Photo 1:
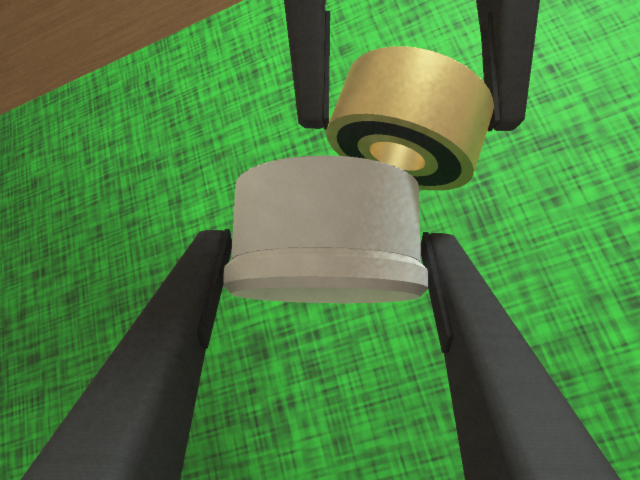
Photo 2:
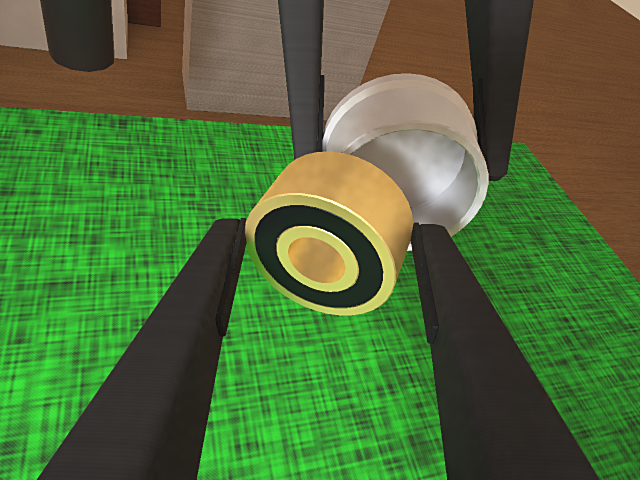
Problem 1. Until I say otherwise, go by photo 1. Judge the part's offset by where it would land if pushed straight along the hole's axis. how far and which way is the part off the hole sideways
17.7 mm right
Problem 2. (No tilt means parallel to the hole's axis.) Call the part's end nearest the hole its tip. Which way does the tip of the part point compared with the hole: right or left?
Left
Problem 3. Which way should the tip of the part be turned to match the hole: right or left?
Right
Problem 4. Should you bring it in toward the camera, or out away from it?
In toward the camera
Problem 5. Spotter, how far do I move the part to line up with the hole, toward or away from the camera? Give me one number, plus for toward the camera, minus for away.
+2.0 mm
